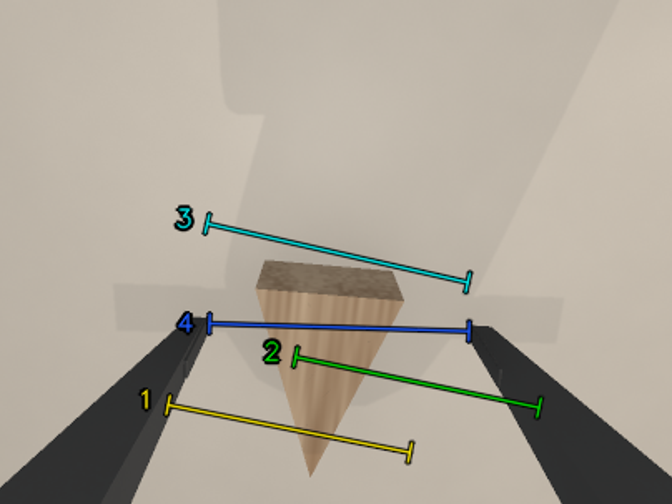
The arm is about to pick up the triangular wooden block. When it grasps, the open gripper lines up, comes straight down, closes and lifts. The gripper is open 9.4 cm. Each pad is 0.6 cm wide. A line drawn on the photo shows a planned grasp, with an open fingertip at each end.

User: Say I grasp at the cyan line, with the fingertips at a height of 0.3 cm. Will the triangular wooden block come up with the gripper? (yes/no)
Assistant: no
